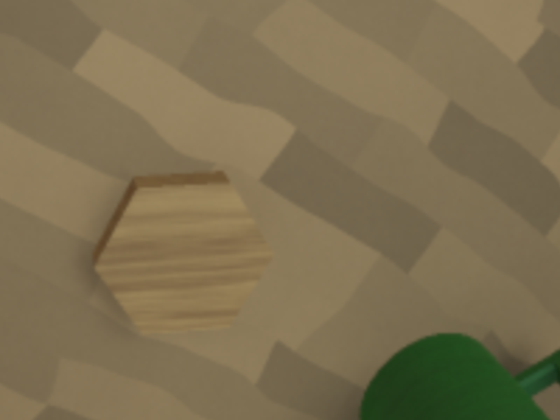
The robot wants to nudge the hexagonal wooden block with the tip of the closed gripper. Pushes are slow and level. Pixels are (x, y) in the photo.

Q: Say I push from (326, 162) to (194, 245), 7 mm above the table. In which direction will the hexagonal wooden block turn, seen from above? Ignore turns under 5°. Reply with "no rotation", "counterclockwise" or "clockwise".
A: no rotation
